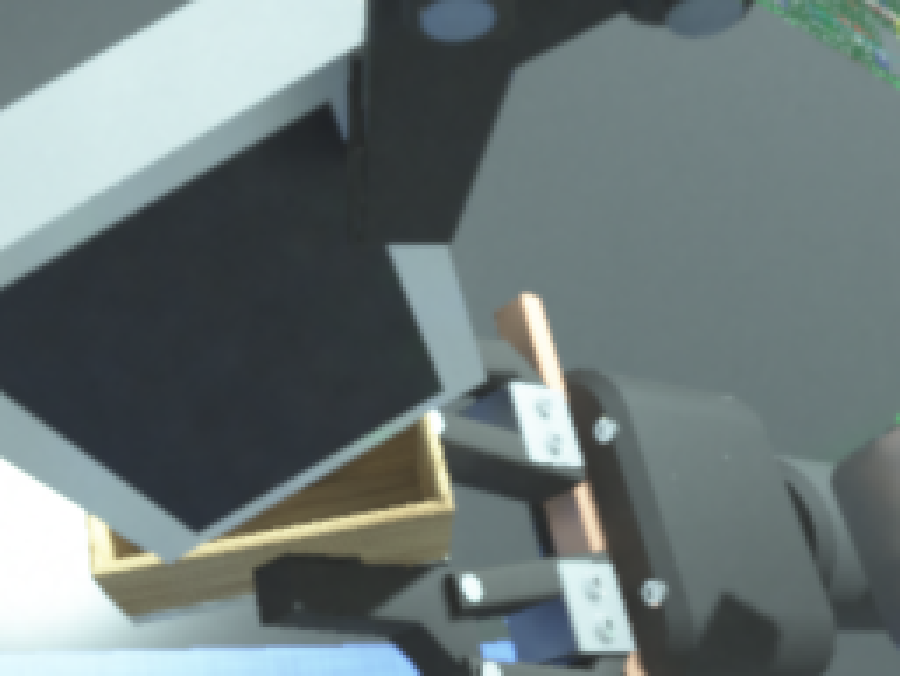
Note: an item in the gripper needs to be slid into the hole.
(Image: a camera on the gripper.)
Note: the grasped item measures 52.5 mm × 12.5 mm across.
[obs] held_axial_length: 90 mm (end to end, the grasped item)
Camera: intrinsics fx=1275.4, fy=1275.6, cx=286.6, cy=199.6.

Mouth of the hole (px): [262, 486]
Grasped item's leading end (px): [308, 435]
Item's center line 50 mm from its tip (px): [212, 310]
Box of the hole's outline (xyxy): [93, 413, 437, 561]
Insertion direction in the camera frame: [0.08, 0.49, 0.87]
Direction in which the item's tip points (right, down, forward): [0.23, 0.44, 0.87]
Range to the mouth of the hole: 21.4 cm
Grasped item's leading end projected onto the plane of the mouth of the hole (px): [319, 486]
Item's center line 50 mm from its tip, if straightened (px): [277, 289]
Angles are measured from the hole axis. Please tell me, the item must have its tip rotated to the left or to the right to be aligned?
To the left.
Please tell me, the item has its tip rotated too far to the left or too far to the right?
Too far to the right.
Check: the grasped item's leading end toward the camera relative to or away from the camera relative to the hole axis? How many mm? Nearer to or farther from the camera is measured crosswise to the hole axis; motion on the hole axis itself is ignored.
Toward, 2.7 mm
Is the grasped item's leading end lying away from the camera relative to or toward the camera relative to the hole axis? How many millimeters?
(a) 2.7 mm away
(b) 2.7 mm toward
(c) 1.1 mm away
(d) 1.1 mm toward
b
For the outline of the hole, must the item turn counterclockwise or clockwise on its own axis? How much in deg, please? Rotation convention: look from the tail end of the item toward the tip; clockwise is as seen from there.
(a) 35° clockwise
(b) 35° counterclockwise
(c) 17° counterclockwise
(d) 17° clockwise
d
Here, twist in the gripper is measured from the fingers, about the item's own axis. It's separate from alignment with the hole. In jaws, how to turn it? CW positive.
+27°
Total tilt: 9°
